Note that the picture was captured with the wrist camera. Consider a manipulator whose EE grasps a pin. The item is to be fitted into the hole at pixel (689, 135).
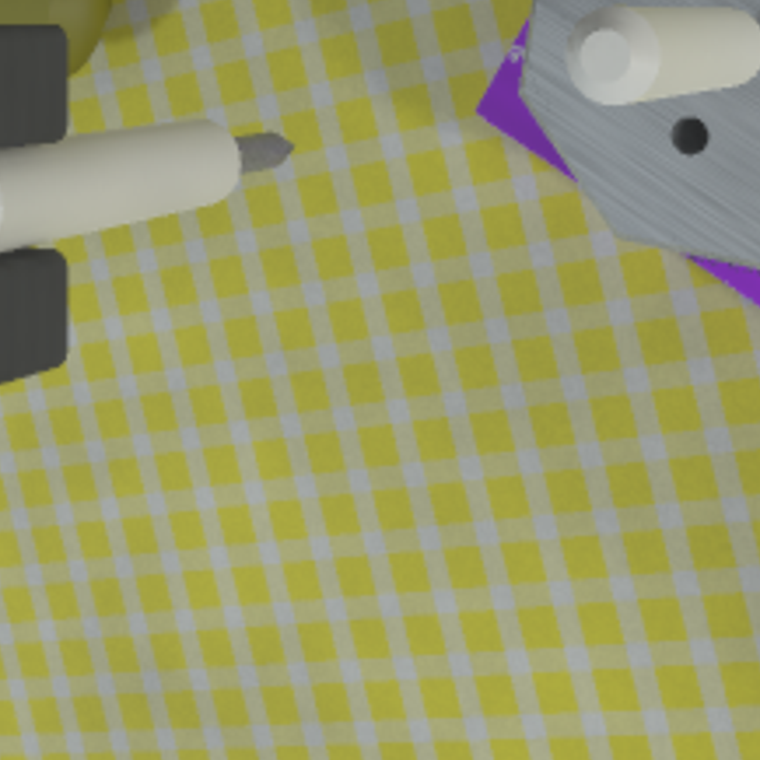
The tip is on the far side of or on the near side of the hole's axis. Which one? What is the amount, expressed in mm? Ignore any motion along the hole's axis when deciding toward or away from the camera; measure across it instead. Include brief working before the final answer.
Tip at (292,146), hole at (689,135)
Gap along the axis ≈ 21.7 mm
Pushed straight in, it lands at (376,133)
Its miss has a component of 306.9 px to the far side
Scale that way ≈ 7.96 px/mm
Offset = 306.9 / 7.96 = 38.6 mm
So: Far side, 38.6 mm
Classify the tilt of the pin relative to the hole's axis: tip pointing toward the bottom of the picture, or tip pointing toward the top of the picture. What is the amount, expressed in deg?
Up, 1 degree
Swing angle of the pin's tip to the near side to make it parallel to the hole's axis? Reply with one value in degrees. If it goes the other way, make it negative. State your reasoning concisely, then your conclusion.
If it were straight, the pin would be seen about 28° from end-on
It's seen about 24° from end-on
Its tail end leans 28 - 24 = 4° to the near side, so its tip points to the far side
So: +4
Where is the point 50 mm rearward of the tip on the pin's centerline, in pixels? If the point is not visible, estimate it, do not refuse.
(46,189)
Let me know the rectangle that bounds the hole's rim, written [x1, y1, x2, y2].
[671, 116, 708, 155]
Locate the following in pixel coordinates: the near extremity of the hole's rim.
(708,132)
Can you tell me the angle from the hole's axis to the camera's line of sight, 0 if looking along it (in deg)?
15 degrees
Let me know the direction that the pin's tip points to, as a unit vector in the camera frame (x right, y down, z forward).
[0.32, 0.00, 0.95]
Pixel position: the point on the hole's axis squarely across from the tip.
(634,149)
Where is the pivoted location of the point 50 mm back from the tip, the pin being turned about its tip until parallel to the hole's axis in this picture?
(12,188)
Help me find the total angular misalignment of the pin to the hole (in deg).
4 degrees
